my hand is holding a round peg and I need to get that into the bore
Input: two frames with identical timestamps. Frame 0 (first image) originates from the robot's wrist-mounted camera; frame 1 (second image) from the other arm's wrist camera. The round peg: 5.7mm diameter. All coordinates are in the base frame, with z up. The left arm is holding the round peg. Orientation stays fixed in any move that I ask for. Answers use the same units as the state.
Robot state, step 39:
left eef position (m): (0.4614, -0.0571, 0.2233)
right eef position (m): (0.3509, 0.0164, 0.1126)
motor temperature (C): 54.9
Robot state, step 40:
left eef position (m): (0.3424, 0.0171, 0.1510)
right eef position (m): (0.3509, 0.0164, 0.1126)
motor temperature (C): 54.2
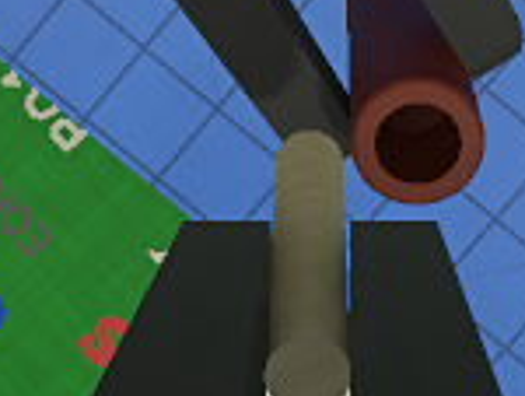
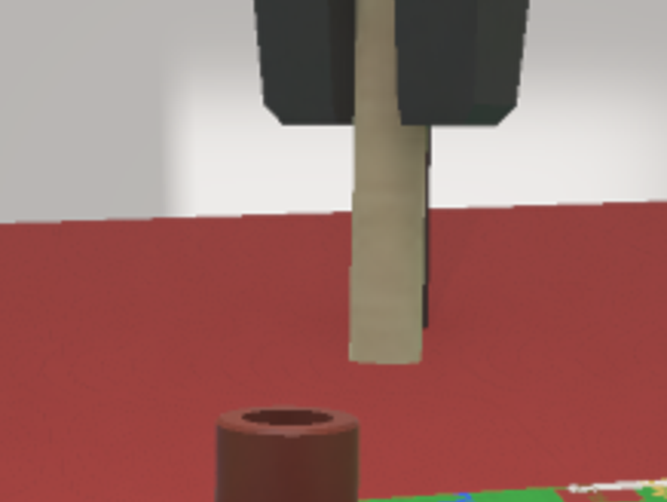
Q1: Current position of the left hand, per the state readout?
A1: (0.3424, 0.0171, 0.1510)
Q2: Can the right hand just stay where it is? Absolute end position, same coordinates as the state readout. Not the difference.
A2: (0.3509, 0.0164, 0.1126)
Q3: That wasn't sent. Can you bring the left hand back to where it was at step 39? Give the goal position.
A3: (0.4614, -0.0571, 0.2233)
